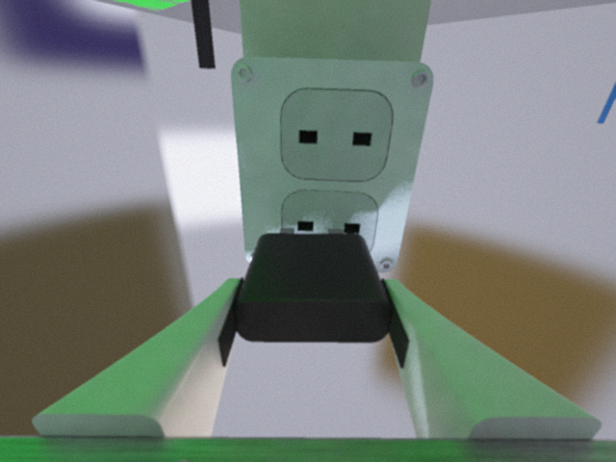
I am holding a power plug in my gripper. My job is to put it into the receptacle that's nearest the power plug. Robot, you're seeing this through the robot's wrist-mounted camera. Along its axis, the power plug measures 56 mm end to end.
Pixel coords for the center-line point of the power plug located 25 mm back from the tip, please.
(311, 261)
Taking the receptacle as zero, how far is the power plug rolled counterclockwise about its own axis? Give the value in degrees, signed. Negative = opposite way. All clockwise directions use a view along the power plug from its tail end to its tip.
1
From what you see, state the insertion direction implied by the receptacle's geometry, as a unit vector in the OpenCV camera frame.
[0.04, -0.43, 0.90]
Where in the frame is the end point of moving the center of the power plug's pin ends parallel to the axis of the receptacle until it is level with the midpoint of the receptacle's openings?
(311, 228)
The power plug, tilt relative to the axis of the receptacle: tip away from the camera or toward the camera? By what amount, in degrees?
0°
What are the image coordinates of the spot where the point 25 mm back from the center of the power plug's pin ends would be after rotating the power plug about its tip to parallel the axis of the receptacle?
(309, 261)
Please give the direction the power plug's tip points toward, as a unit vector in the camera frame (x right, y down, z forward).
[0.00, -0.43, 0.90]
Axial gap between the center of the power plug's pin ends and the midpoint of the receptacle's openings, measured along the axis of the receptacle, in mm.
3.6 mm
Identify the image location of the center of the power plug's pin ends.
(311, 231)
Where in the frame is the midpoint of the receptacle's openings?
(328, 227)
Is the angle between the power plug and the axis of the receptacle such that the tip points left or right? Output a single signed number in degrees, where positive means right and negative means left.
-2
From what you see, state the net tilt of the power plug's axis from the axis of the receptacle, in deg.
2
